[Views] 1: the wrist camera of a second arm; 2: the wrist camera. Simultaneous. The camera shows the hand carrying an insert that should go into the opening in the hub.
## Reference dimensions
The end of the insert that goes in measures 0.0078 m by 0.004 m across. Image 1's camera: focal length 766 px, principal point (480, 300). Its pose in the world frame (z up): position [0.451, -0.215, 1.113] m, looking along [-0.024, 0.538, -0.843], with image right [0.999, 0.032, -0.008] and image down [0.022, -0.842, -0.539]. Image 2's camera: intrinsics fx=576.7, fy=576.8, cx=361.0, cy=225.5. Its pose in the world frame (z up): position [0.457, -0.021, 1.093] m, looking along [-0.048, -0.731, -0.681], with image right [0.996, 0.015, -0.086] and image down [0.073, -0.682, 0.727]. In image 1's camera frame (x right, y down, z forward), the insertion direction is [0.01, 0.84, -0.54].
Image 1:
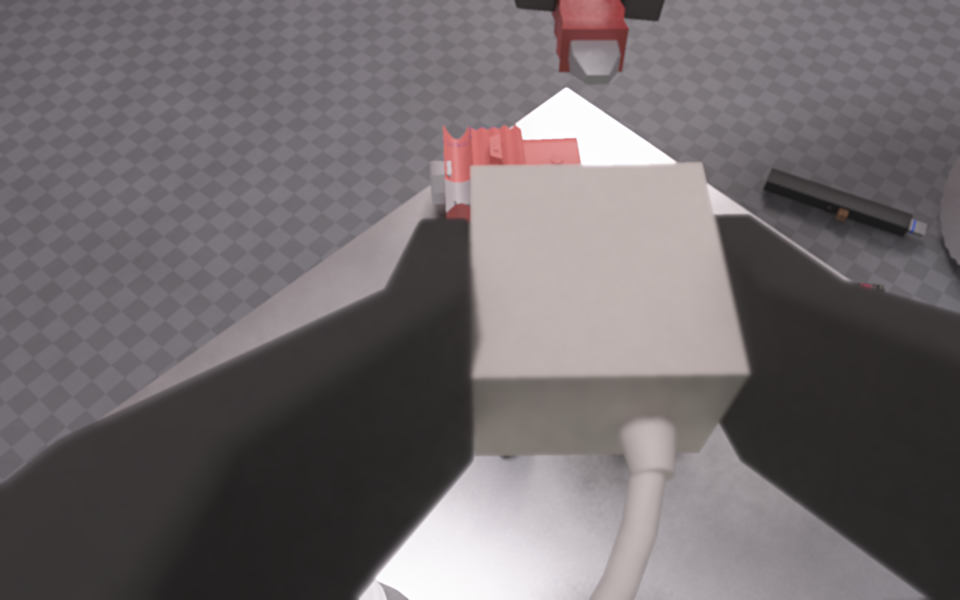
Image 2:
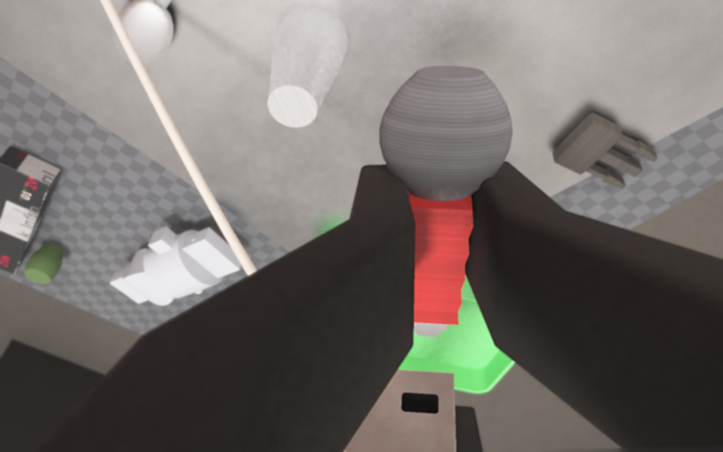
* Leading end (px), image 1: (597, 79)
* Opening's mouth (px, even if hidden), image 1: (618, 227)
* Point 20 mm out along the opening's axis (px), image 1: (604, 122)
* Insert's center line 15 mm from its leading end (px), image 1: (588, 26)
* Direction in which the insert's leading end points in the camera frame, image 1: [0.01, 0.78, -0.62]
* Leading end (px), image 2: (426, 332)
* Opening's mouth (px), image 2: (420, 402)
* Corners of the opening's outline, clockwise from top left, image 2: (401, 392), (438, 394), (438, 414), (400, 411)
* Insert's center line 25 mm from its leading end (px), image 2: (435, 239)
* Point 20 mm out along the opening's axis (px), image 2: (424, 359)
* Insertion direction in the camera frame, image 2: [0.03, 0.68, 0.73]
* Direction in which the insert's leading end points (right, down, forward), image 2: [0.02, 0.76, 0.65]
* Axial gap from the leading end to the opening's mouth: 29.8 mm
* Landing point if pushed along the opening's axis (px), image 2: (420, 401)
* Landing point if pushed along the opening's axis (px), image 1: (618, 228)
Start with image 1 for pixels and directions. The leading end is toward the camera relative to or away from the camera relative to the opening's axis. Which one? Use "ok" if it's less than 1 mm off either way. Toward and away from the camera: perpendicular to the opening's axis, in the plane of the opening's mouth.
ok
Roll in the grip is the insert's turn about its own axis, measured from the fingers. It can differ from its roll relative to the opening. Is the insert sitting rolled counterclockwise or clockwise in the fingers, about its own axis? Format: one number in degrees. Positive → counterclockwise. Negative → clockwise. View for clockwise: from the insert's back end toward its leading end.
-6
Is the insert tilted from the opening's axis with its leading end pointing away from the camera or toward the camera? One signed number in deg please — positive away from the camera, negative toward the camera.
-6
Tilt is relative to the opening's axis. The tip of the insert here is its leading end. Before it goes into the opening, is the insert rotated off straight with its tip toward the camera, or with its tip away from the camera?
It's rotated with its tip toward the camera.
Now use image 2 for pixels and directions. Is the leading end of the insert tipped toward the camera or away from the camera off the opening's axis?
Toward
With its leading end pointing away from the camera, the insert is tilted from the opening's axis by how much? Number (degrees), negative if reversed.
-6
